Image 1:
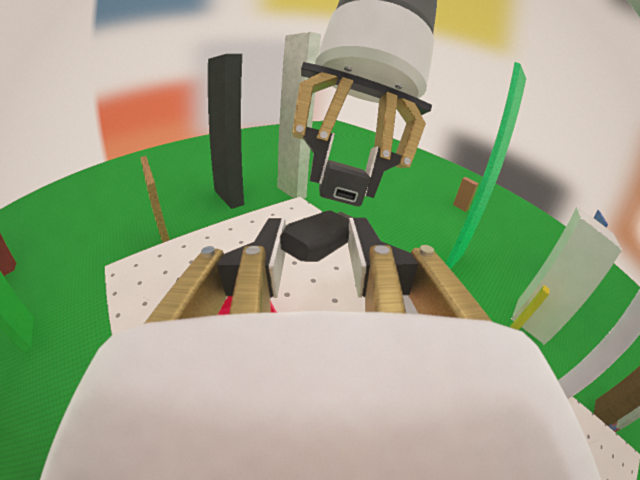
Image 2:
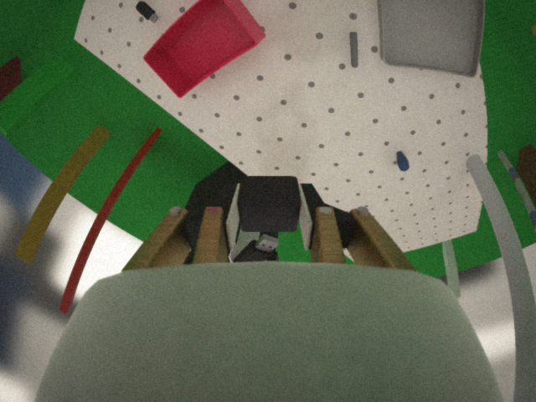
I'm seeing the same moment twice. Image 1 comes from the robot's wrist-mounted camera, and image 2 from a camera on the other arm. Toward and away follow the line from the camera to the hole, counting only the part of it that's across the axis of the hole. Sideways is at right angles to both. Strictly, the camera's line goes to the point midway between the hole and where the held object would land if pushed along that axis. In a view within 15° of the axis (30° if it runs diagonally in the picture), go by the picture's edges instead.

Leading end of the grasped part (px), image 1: [349, 220]
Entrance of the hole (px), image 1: [345, 194]
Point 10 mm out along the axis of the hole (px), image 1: [347, 199]
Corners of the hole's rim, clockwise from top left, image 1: [337, 188], [356, 193], [354, 200], [334, 195]
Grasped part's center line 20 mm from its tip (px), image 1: [331, 229]
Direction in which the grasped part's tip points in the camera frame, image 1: [0.50, -0.25, 0.83]
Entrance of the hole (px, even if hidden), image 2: [272, 211]
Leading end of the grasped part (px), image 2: [271, 239]
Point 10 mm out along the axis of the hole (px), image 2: [272, 223]
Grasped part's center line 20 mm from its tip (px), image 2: [256, 252]
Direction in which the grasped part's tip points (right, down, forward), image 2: [0.53, -0.61, -0.58]
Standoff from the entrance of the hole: 31.0 mm
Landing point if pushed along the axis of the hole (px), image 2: [272, 206]
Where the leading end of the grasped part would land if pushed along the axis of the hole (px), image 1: [343, 201]

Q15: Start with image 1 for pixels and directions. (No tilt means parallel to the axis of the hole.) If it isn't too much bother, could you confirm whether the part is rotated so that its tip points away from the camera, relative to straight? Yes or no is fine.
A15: Yes

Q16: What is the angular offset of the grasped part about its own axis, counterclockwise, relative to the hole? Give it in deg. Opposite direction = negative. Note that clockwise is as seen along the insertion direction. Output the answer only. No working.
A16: -1

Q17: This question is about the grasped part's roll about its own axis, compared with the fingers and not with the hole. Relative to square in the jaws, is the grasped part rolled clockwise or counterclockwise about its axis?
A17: Clockwise

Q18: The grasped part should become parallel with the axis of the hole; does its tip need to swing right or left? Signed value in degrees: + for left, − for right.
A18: 25

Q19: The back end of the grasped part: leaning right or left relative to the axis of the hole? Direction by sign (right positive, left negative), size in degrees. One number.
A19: -25

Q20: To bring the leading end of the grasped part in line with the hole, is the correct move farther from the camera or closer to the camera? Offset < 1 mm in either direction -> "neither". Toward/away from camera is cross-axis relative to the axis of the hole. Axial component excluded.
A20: Closer

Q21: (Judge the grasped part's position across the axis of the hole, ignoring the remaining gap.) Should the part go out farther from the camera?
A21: No

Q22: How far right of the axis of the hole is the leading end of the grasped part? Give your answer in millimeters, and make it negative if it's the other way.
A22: -2.6

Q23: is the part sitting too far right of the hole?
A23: no
